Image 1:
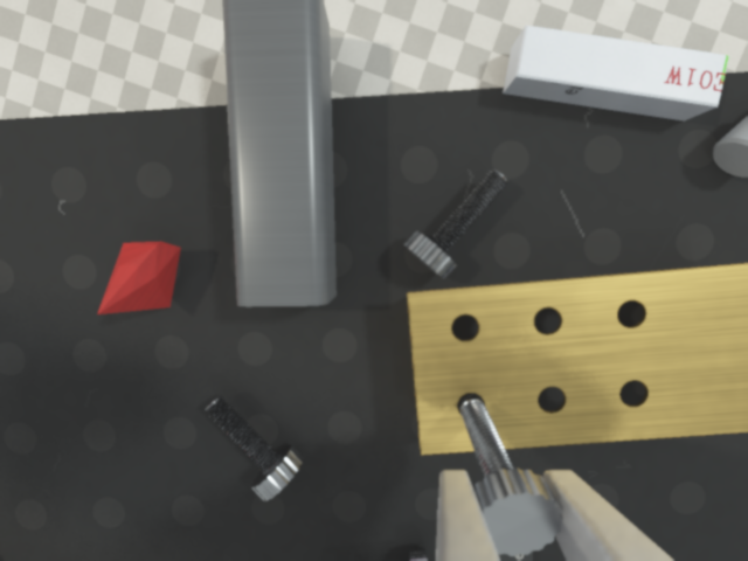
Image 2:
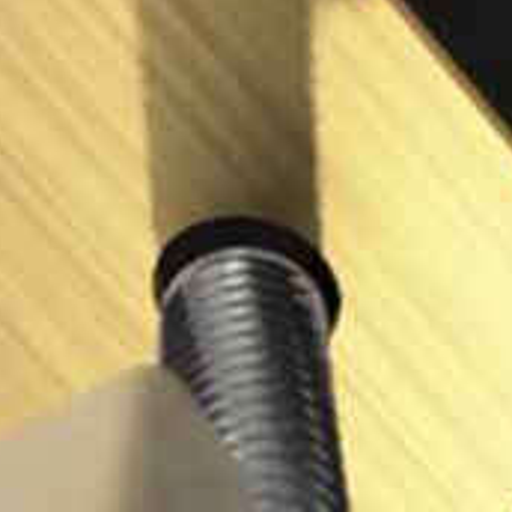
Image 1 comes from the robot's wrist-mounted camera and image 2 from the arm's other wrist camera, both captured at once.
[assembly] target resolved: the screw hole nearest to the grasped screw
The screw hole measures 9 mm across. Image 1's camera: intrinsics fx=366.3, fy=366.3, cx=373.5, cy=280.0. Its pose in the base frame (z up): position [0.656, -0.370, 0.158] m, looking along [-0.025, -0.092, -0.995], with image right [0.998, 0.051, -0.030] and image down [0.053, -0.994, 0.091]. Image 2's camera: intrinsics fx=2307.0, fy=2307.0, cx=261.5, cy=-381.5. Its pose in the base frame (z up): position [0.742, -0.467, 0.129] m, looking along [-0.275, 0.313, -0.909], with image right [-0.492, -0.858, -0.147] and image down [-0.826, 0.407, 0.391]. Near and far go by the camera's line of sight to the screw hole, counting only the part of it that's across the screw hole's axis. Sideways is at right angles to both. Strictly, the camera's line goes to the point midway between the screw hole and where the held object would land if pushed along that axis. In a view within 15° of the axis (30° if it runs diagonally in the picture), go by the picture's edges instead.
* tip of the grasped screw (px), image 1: (472, 409)
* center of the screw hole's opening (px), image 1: (471, 405)
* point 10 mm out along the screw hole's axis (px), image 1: (479, 420)
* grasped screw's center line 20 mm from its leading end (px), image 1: (492, 459)
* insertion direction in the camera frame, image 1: [0.03, -0.09, 1.00]
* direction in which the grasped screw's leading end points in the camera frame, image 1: [-0.01, -0.33, 0.94]
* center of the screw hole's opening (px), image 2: (246, 294)
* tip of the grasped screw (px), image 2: (242, 321)
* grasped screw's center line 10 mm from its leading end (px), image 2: (249, 448)
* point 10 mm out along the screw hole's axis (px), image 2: (210, 448)
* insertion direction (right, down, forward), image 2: [0.15, -0.39, 0.91]
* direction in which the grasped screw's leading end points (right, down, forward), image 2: [-0.04, -0.24, 0.97]
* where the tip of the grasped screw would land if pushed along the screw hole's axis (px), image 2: (248, 293)
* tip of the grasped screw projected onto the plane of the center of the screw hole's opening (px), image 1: (471, 406)
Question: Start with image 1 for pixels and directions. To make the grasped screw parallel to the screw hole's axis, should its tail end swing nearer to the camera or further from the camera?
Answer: nearer
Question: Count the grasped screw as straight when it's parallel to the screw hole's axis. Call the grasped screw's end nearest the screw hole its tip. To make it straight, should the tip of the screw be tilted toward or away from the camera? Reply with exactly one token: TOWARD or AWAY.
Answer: AWAY
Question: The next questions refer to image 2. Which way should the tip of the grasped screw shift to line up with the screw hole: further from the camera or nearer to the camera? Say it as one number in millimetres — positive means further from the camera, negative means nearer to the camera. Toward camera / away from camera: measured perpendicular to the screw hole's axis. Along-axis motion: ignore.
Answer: 0.1
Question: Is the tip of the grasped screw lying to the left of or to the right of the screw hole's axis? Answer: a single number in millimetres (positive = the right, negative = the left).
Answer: 0.1
